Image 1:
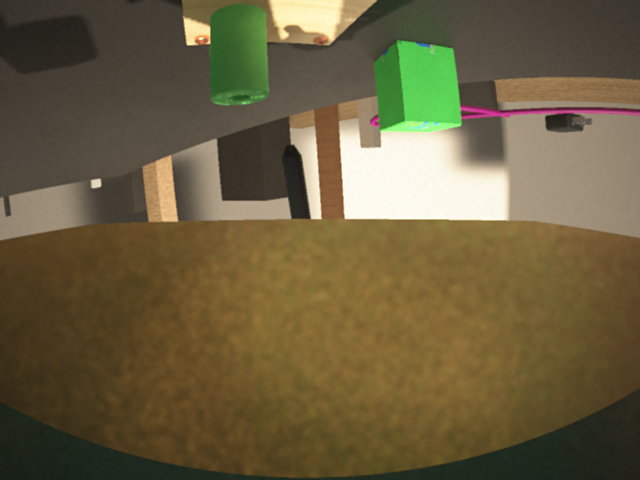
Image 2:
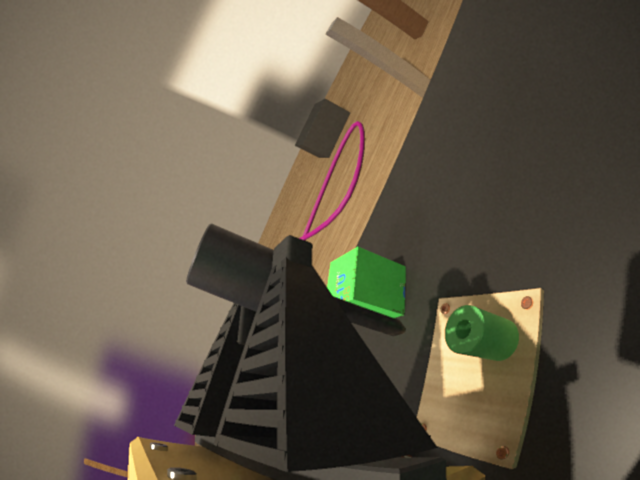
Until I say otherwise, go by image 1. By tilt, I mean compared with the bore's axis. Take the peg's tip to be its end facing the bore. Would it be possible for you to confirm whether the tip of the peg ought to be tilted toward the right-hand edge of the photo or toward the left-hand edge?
It ought to be tilted toward the right-hand edge.

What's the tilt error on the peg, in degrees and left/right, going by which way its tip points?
5° left

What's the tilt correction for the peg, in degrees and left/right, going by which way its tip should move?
5° right

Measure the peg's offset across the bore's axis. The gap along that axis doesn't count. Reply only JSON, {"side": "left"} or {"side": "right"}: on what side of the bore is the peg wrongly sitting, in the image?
{"side": "right"}

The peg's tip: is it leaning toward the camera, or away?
toward

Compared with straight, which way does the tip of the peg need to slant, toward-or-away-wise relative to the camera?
Away from the camera
